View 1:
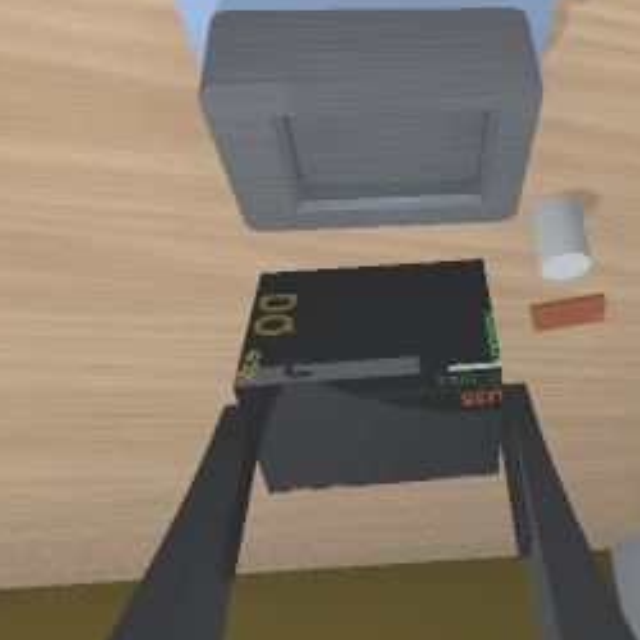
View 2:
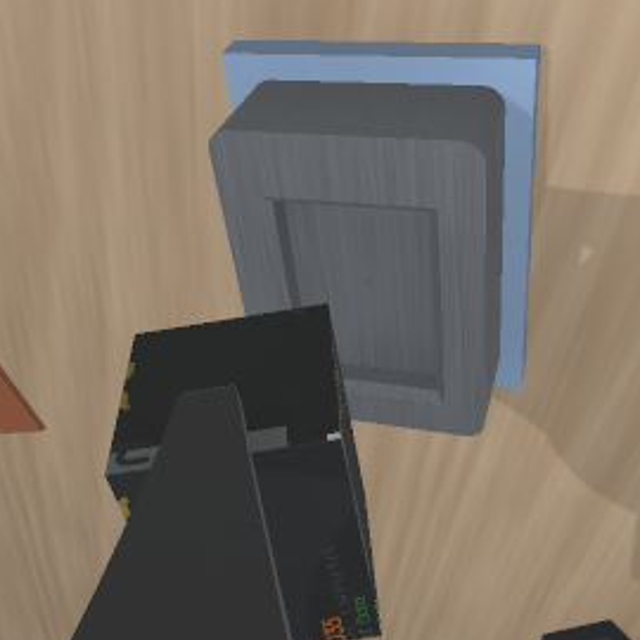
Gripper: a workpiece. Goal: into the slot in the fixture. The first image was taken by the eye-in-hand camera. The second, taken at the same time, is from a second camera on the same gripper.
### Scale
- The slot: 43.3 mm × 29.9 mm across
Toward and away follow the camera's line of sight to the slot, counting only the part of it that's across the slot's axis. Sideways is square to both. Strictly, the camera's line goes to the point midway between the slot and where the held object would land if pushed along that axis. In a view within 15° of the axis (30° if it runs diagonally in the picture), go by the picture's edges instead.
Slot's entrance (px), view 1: (389, 165)
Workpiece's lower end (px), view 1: (380, 321)
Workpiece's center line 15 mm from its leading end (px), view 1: (378, 375)
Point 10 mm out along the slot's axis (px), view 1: (391, 200)
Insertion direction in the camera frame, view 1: [-0.09, -0.85, 0.52]
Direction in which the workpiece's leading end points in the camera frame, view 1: [-0.08, -0.60, 0.79]
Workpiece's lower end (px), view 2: (260, 421)
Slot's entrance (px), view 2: (356, 307)
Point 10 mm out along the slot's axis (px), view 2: (341, 339)
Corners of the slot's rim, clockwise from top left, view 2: (268, 206), (426, 217), (434, 396), (300, 379)
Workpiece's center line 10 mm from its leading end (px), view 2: (260, 465)
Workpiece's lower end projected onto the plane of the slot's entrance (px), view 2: (327, 290)
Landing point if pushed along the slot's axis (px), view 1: (375, 180)
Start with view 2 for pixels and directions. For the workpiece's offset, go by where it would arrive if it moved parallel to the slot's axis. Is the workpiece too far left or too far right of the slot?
left
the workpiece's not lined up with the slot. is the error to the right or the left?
to the left
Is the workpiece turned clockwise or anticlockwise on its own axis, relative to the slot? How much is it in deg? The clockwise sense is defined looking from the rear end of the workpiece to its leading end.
Anticlockwise, 2.7°
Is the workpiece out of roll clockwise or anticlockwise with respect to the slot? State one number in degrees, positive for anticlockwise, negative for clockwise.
2.7
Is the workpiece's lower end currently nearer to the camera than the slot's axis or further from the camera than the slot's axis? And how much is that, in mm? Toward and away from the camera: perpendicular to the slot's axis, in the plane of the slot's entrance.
Nearer, 0.7 mm
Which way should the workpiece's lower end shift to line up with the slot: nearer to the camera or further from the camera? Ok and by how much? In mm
Further, 0.7 mm
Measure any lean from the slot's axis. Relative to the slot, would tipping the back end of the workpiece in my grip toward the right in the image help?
No
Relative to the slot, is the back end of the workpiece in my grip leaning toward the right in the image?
Yes
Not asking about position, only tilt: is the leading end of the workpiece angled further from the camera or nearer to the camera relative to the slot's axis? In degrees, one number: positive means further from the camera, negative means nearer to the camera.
11.0
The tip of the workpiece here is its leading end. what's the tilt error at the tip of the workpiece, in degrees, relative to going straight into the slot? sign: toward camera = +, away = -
-11.0°
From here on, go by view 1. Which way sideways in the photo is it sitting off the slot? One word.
left
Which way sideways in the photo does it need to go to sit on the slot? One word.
right
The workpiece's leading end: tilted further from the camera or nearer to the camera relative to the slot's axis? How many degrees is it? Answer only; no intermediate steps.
Further, 21.0°
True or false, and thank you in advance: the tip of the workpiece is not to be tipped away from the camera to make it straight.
True
